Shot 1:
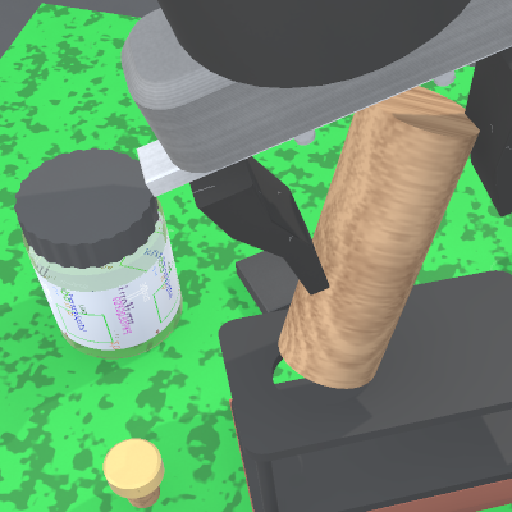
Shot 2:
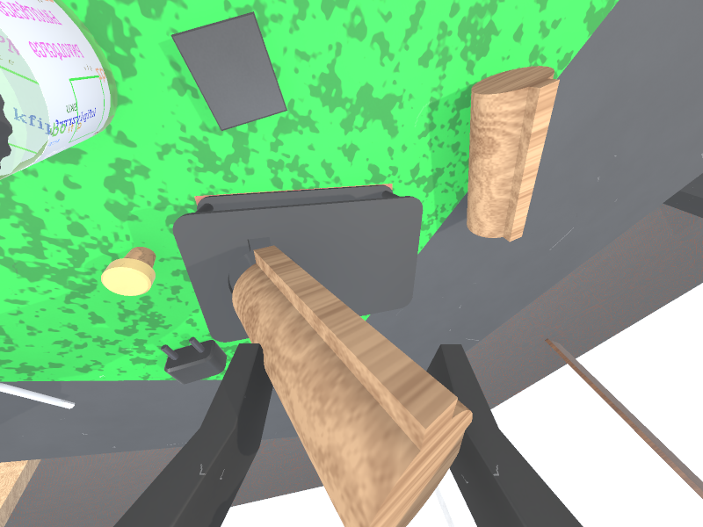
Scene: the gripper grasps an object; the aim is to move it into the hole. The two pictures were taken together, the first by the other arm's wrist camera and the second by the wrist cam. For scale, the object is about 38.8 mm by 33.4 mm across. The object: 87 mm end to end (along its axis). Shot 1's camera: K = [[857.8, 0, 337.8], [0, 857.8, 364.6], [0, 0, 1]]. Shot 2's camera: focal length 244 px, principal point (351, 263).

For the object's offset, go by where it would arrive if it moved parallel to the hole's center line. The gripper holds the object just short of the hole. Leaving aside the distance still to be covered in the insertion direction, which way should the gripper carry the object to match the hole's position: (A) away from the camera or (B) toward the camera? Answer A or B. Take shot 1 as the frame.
A
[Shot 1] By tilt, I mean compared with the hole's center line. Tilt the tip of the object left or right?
Right
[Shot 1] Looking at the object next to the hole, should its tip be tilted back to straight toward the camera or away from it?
Its tip should be tilted back away from the camera.
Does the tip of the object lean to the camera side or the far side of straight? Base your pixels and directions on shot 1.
It leans to the camera side, by 4°.
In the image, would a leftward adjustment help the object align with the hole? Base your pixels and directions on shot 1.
Yes
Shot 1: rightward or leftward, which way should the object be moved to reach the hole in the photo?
leftward
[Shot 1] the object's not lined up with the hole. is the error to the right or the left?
to the right
